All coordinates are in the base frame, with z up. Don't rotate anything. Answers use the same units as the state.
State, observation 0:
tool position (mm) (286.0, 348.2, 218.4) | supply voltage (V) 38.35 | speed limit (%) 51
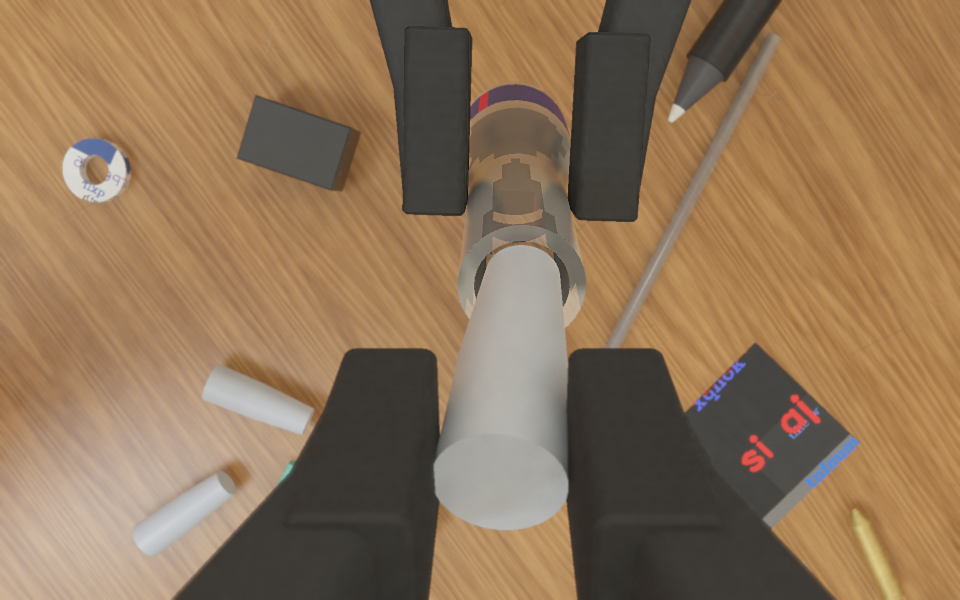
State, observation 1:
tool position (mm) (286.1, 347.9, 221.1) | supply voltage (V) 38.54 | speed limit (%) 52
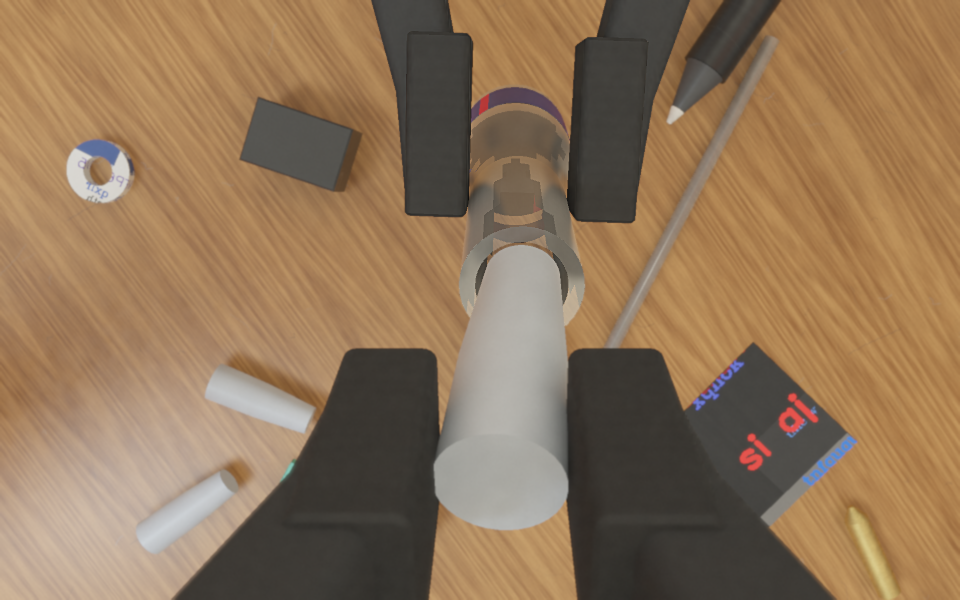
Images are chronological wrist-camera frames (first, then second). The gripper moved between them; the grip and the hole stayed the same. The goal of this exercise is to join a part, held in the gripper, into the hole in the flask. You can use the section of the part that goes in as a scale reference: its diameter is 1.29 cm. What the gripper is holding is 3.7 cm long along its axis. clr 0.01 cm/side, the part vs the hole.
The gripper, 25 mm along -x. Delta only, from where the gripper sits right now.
(-25.0, 0.0, 0.0)
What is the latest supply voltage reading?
38.54 V
